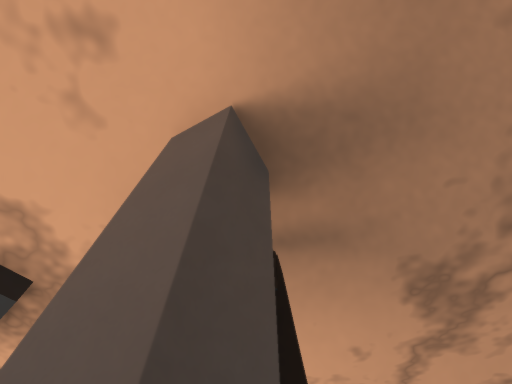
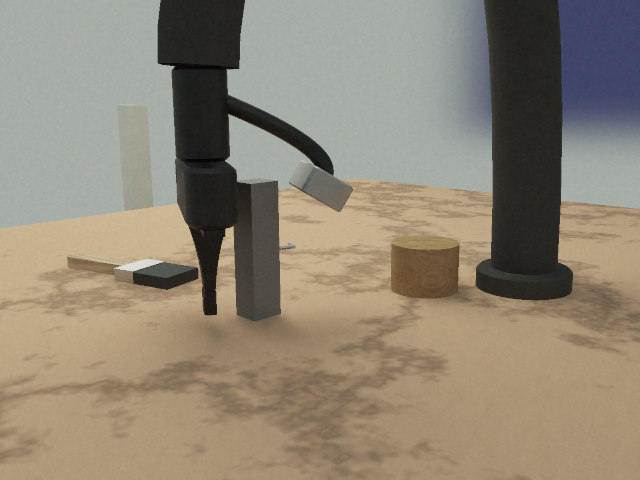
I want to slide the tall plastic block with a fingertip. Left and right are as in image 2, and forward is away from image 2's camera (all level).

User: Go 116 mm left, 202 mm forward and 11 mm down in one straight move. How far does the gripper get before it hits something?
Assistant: About 108 mm
